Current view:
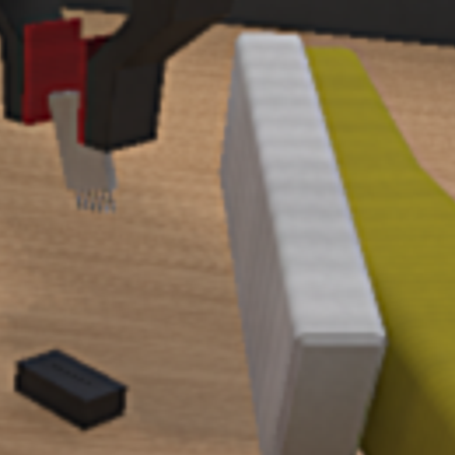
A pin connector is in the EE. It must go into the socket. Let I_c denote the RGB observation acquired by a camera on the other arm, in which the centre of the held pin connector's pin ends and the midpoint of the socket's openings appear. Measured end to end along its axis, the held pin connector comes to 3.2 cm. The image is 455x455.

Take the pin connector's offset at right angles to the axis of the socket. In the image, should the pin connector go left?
Yes

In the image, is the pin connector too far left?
No

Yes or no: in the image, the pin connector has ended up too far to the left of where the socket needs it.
No

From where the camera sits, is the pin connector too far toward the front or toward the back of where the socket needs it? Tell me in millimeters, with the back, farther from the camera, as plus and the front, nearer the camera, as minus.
+3.3 mm

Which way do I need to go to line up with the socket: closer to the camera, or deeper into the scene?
Closer to the camera.

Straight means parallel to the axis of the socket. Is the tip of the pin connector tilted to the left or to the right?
The tip is tilted to the right.
